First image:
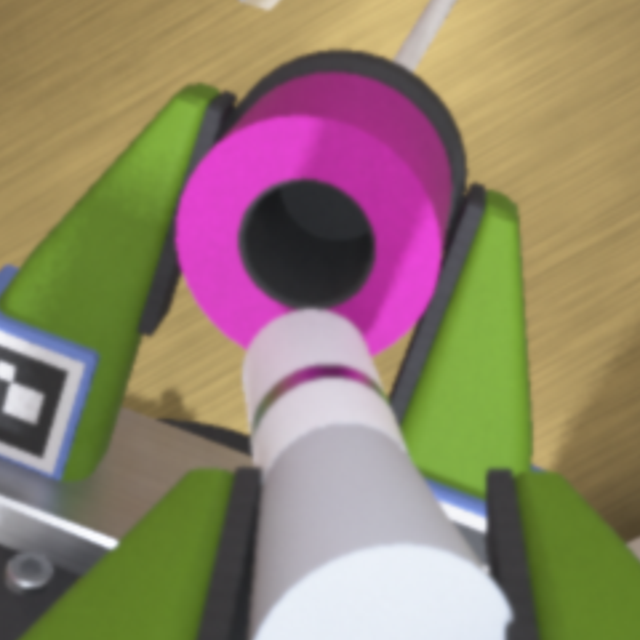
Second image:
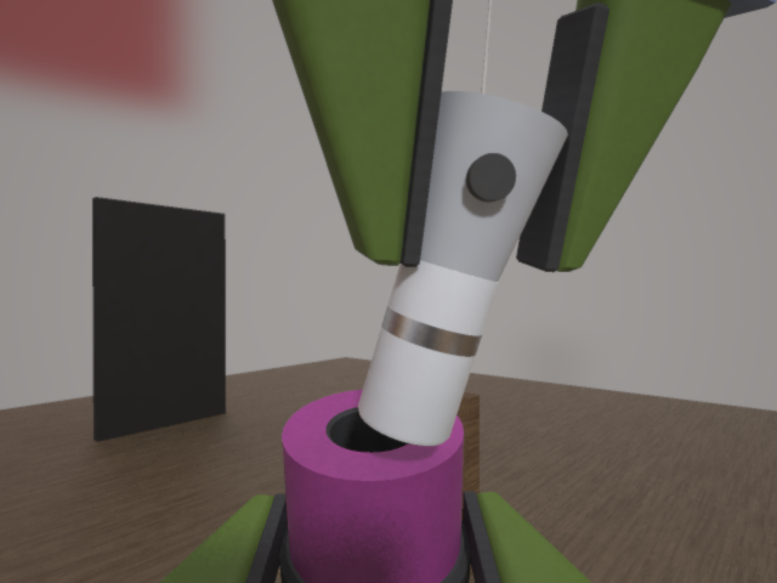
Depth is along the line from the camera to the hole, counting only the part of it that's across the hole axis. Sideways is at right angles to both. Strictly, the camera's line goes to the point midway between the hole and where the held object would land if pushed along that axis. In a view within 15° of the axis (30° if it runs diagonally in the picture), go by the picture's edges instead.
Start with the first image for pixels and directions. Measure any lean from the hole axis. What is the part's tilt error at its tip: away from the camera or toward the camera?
The tip is off by 8° away from the camera.
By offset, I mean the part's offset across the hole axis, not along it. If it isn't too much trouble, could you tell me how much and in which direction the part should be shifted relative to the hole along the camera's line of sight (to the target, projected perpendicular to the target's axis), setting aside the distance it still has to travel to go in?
8.5 mm toward the camera
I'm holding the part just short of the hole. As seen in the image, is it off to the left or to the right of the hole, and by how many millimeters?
To the right, 4.5 mm
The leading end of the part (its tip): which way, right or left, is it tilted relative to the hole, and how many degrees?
Left, 16°
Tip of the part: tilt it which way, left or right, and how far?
16° to the right
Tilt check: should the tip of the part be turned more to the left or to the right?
right
